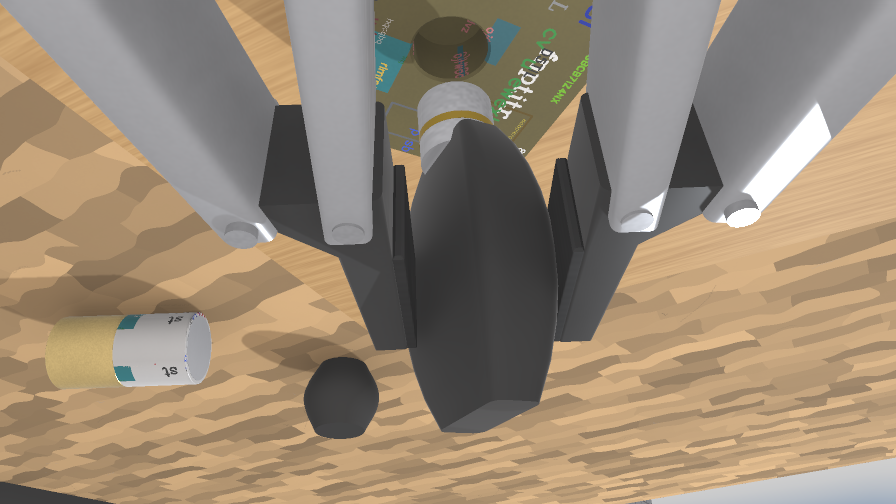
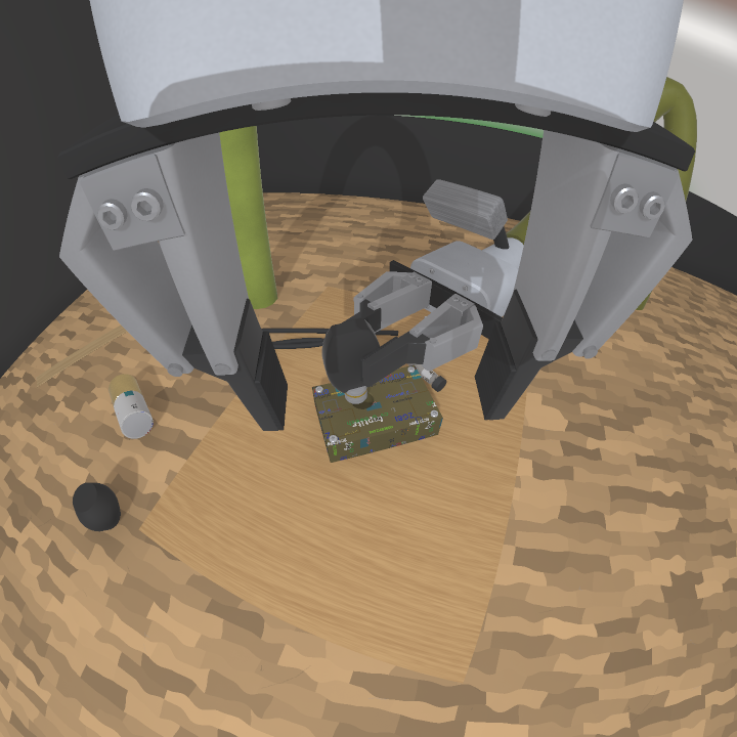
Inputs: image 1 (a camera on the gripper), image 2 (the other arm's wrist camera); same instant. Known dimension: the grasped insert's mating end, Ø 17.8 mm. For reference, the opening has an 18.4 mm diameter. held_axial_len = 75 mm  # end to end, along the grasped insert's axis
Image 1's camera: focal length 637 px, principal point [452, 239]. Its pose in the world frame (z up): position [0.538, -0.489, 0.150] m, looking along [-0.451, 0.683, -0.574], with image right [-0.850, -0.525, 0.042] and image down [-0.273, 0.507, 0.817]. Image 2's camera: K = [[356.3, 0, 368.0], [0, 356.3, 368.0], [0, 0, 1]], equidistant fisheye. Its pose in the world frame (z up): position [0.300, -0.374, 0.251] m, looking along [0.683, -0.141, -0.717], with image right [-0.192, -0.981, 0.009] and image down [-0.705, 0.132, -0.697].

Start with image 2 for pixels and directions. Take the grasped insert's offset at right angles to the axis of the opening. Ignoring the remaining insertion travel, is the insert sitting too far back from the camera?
No.
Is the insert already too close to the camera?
Yes
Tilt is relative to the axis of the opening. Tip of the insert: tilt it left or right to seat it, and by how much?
Left by 2.7°
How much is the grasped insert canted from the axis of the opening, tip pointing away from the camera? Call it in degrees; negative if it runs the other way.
5.4
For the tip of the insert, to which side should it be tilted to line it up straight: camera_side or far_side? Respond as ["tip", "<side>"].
["tip", "camera_side"]
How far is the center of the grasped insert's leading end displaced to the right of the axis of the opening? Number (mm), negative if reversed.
-5.0
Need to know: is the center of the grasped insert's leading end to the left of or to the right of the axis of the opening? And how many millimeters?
left, 5.0 mm
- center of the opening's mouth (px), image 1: [450, 50]
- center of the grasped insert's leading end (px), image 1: [453, 106]
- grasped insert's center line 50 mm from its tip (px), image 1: [474, 295]
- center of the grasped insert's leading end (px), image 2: [356, 395]
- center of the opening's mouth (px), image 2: [362, 399]
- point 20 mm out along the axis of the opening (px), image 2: [362, 383]
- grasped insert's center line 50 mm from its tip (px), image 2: [351, 352]
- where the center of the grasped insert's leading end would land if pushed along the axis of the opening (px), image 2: [356, 404]
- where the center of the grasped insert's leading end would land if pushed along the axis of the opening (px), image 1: [451, 73]
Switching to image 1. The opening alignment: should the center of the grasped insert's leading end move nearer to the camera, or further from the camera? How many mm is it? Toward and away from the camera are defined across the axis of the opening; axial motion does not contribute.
nearer, 6.9 mm
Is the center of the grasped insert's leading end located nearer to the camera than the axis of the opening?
no
